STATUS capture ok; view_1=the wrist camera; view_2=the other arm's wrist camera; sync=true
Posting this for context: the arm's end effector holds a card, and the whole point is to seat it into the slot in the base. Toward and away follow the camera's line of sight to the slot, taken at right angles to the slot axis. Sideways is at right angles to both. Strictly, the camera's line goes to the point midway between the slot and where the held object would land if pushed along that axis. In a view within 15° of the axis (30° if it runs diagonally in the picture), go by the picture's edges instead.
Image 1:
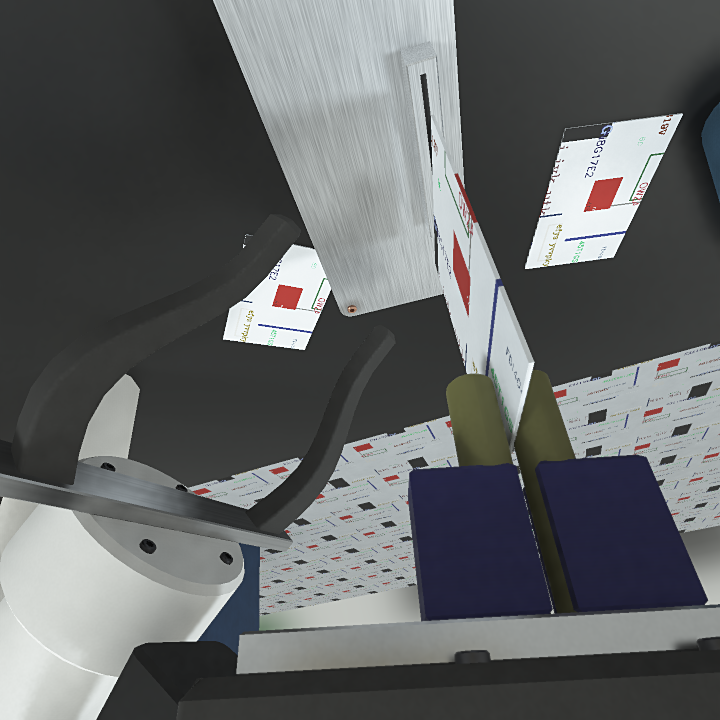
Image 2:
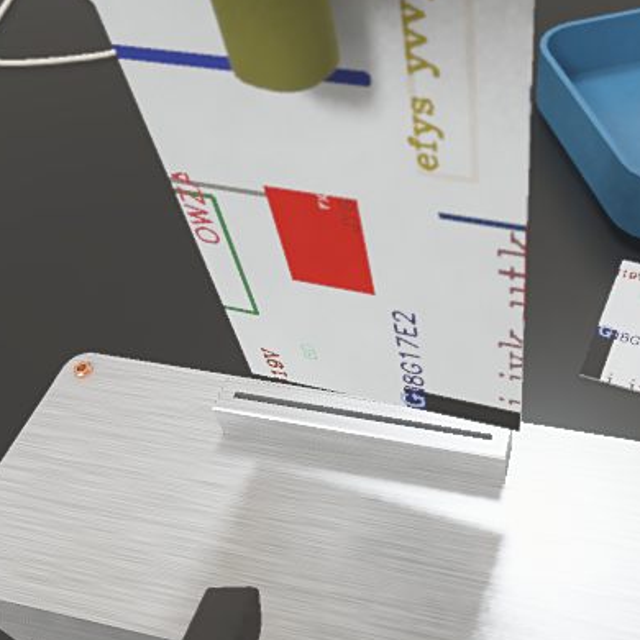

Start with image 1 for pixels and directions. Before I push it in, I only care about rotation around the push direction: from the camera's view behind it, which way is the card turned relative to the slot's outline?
Clockwise
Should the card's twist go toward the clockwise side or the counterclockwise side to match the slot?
counterclockwise
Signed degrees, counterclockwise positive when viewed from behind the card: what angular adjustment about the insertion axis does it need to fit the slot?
+5
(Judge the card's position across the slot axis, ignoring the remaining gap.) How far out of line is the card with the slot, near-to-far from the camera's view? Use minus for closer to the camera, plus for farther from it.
+5.6 mm
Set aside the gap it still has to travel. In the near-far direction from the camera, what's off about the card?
It's too far from the camera.
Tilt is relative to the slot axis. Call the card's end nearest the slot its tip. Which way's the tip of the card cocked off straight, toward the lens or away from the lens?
Away
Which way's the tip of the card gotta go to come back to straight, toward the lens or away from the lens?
Toward
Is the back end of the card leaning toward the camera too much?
Yes
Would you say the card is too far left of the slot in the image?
Yes
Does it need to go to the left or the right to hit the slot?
right
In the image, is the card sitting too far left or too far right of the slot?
Left
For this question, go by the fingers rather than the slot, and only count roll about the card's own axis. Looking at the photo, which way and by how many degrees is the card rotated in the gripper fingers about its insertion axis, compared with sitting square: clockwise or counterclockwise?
counterclockwise, 5°
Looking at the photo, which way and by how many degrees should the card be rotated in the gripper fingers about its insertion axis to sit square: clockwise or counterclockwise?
clockwise, 5°
